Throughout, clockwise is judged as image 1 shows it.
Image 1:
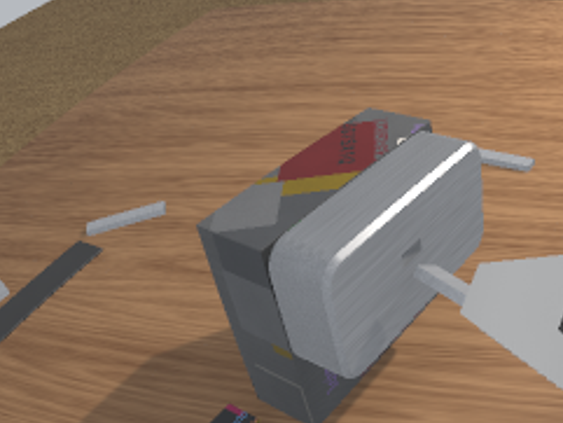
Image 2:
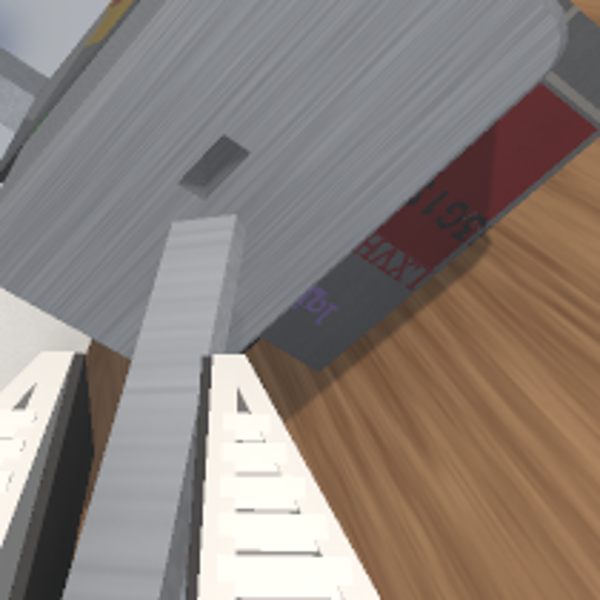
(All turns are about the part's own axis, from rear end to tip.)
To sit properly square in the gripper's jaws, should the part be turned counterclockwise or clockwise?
clockwise

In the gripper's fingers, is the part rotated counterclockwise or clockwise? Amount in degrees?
22 degrees counterclockwise
